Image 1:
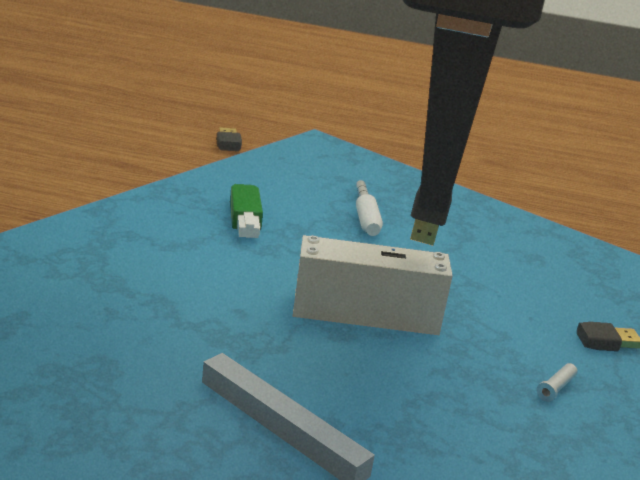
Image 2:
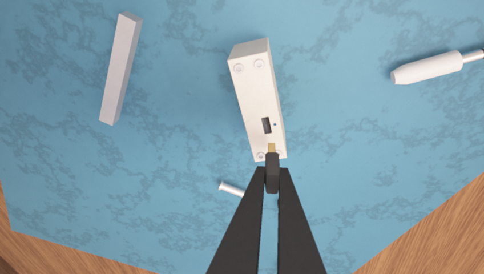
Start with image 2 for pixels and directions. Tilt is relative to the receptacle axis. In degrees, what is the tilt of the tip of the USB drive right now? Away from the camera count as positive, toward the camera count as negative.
-3°
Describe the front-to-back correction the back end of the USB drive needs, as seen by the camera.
Leaning toward the camera
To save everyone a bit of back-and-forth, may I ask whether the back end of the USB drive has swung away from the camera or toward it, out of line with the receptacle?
Away
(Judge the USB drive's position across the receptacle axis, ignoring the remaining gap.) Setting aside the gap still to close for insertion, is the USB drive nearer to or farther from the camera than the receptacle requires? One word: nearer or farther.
farther
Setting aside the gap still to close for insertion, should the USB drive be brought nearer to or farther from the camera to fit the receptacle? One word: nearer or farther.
nearer
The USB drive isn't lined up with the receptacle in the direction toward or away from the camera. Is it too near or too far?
Too far
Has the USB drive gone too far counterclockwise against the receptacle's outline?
No
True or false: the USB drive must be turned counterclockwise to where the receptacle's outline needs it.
True
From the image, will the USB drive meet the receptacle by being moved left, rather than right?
Yes
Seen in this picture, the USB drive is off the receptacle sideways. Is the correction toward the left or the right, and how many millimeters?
Toward the left, 3 mm
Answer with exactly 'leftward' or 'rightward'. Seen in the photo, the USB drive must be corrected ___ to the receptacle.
leftward
